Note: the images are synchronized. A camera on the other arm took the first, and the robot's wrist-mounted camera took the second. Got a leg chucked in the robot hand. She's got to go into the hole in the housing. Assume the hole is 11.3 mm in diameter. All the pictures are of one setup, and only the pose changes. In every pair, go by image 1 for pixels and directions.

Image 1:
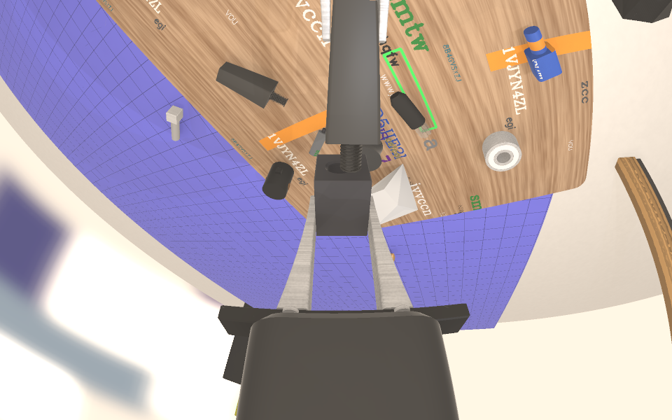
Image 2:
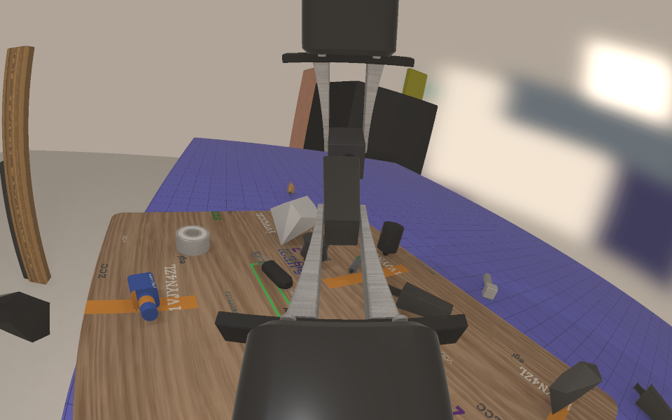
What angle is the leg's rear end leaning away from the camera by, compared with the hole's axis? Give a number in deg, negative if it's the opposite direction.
0
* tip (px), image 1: (350, 168)
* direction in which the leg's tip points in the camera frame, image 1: [0.00, 0.82, 0.57]

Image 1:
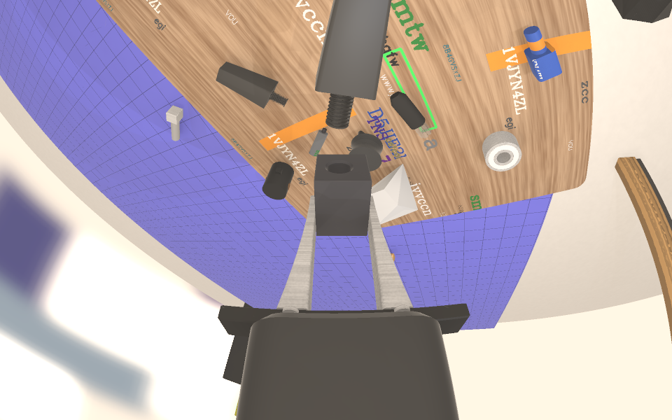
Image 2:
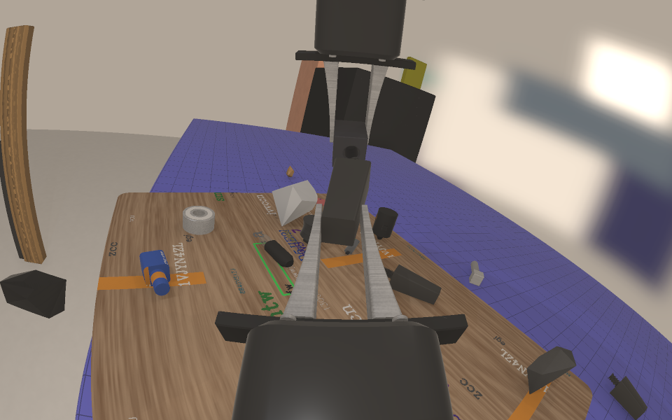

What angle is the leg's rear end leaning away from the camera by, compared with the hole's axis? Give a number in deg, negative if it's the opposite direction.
-5
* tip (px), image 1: (336, 124)
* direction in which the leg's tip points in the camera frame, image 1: [-0.16, 0.75, 0.64]

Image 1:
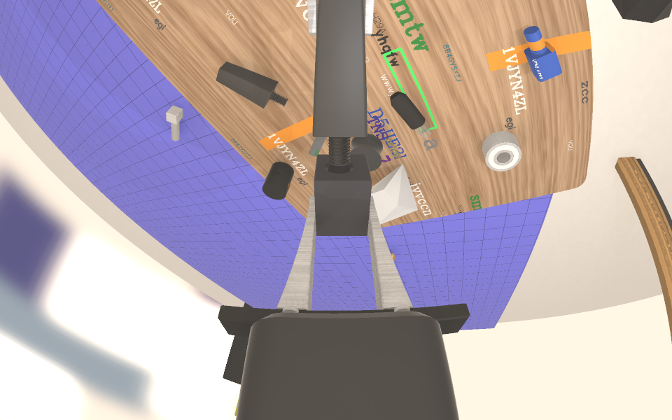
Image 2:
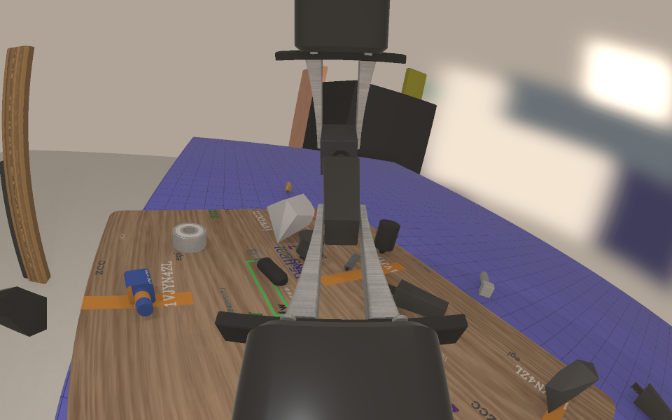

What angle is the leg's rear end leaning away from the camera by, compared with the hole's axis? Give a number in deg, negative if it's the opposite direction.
0
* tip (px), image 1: (339, 161)
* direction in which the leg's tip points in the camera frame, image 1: [0.00, 0.82, 0.58]

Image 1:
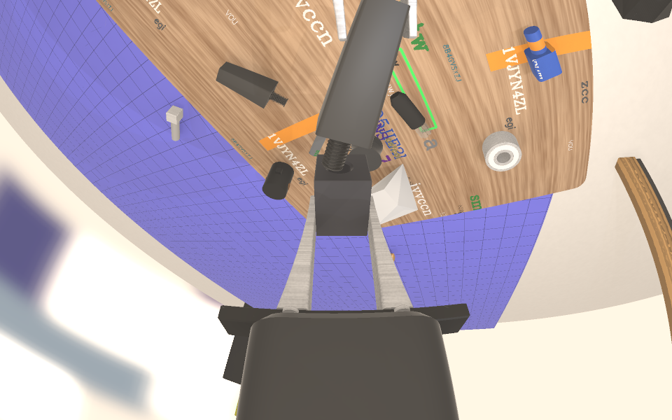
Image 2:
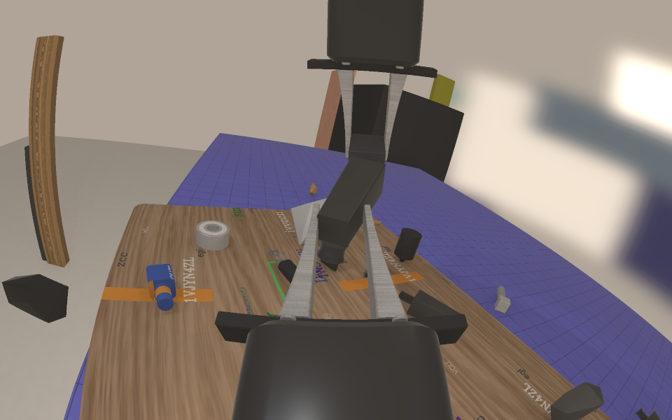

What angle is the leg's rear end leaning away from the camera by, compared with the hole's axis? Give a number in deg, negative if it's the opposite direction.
0
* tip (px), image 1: (332, 165)
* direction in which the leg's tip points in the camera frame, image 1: [-0.27, 0.78, 0.56]

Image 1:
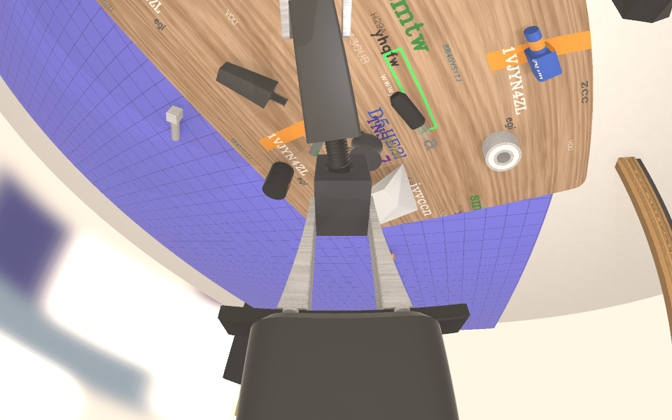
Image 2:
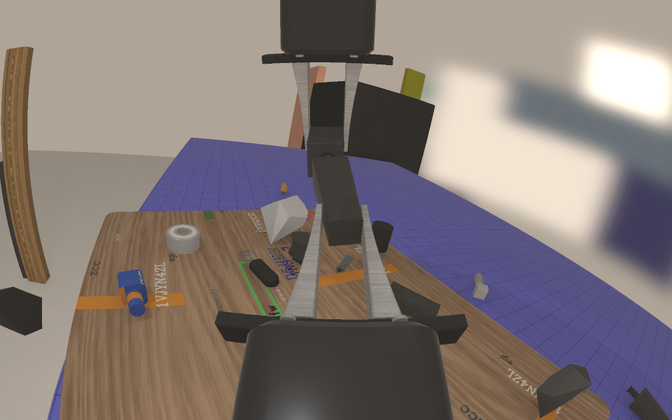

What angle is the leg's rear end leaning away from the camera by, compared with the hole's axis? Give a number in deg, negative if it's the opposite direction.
0
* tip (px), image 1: (339, 163)
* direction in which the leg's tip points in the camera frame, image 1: [0.15, 0.81, 0.57]
